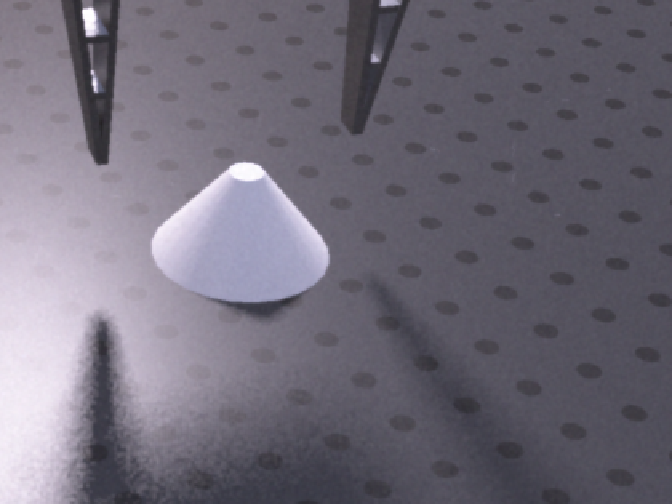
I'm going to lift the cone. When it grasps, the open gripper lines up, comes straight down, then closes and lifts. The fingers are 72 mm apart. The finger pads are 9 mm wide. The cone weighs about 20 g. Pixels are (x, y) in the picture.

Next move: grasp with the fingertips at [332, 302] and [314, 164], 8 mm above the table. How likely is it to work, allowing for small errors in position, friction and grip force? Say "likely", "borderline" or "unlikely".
unlikely
